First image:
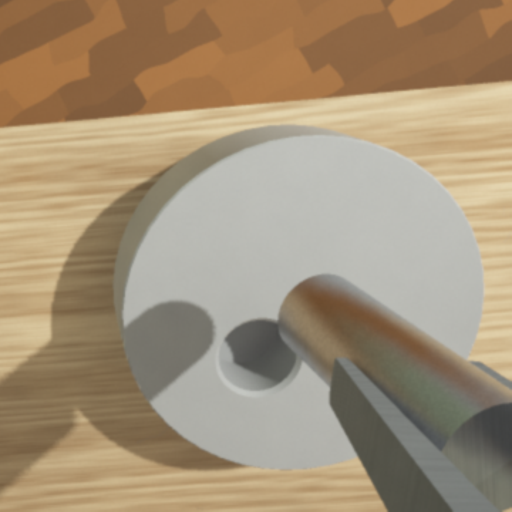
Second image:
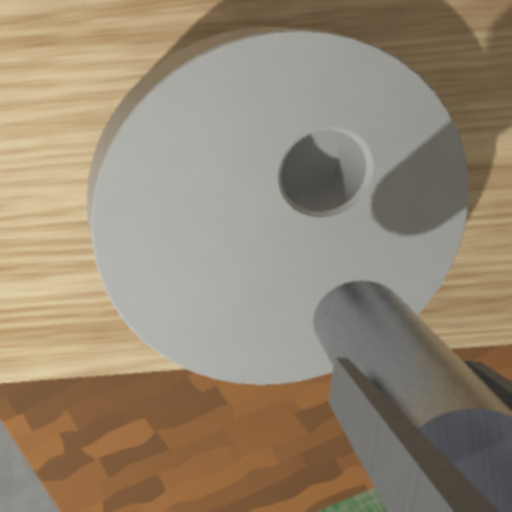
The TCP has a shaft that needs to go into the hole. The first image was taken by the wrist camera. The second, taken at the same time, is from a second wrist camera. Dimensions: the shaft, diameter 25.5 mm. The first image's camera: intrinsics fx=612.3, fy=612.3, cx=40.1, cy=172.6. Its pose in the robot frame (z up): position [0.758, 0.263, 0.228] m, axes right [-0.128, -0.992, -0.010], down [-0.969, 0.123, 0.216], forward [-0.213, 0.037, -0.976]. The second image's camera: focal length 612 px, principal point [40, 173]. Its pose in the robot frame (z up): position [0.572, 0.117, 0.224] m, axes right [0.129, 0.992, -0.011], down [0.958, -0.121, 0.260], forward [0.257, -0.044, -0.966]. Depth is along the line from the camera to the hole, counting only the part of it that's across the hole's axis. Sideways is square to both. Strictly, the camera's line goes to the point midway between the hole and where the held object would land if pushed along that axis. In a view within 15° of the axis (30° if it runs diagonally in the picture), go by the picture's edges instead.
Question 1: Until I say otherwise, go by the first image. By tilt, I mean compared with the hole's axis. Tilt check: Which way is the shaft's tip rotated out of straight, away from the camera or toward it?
The tip is rotated 6.2° toward the camera.
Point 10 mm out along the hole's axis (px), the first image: [268, 373]
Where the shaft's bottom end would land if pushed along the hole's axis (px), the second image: [307, 268]
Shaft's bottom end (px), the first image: [319, 314]
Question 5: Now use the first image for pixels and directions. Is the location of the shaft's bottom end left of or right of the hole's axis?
Right
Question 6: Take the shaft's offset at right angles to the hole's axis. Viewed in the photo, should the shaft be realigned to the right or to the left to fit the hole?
Left
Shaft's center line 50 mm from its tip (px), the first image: [454, 425]
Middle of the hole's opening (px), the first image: [259, 358]
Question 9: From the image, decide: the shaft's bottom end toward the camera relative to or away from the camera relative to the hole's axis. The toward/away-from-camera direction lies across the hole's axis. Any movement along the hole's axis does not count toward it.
Toward
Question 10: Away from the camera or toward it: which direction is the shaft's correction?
Away from the camera.
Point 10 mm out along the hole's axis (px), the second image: [339, 181]
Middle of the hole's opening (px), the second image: [325, 172]
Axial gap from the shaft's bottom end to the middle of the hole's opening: 37.1 mm
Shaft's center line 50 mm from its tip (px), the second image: [444, 431]
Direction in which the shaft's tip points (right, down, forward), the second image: [0.15, -0.23, 0.96]
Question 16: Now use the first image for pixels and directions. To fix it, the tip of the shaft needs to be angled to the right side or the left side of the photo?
It needs to be angled to the right side.
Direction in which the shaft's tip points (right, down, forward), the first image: [-0.13, -0.24, 0.96]
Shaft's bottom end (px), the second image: [359, 321]
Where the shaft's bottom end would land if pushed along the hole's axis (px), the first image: [273, 267]
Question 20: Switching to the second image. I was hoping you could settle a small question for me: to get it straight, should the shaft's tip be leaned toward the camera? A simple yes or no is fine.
Yes
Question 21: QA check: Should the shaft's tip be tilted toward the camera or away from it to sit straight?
The tip should be tilted 7.2° toward the camera.
